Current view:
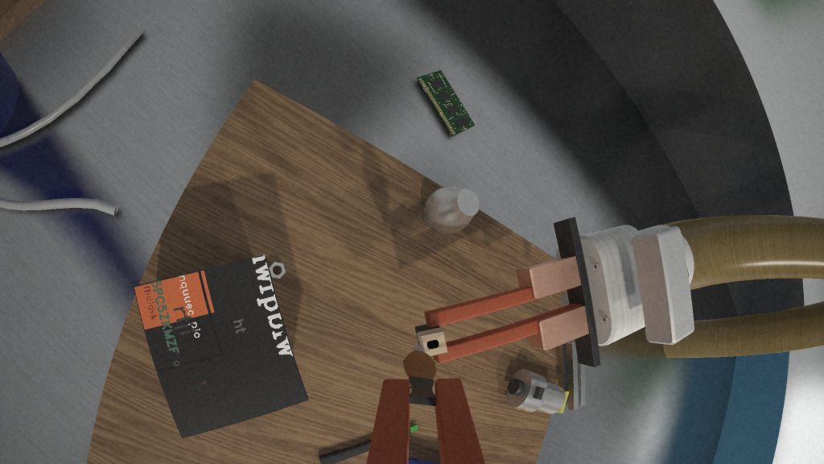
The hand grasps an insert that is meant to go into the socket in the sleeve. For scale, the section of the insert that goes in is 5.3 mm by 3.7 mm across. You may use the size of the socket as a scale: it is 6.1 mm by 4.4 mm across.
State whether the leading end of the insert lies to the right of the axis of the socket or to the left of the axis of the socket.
left

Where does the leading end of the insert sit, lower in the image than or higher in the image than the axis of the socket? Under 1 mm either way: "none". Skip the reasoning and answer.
lower

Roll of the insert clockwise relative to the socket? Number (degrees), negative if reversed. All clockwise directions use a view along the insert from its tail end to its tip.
19

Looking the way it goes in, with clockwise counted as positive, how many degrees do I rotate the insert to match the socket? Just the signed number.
-19

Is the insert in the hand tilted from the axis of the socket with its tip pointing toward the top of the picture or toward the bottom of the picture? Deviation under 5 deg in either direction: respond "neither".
neither

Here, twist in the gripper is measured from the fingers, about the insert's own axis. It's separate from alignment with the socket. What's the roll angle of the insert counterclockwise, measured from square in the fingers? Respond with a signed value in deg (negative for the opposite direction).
-9

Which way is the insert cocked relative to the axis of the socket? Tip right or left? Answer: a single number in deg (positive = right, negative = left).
2

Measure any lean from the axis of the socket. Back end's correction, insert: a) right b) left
a
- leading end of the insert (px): (418, 348)
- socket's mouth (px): (432, 344)
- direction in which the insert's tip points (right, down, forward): [0.00, 0.10, 1.00]

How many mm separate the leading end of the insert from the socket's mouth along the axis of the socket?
Unclear from nearly end-on: probably 0 to 14 mm. A look from the side would settle it.
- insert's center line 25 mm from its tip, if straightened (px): (422, 360)
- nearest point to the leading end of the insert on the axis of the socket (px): (433, 344)
